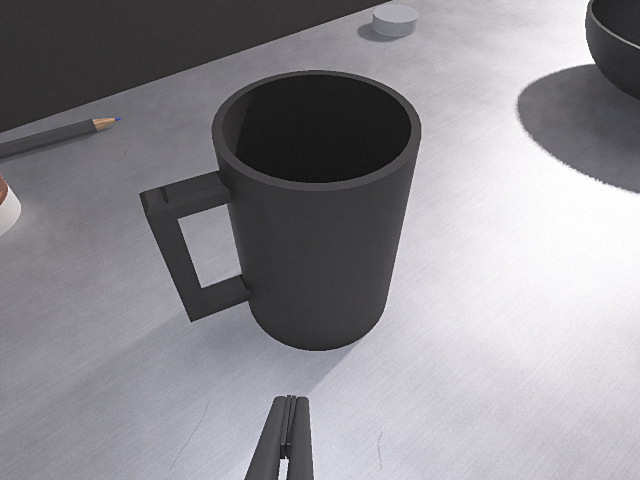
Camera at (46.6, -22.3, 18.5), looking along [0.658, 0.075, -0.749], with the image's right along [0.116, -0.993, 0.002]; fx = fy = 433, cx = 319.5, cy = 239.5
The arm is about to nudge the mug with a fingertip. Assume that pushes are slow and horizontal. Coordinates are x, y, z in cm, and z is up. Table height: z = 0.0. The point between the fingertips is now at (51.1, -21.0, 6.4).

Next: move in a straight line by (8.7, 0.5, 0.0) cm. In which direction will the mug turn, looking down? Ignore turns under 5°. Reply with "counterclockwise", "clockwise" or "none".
counterclockwise
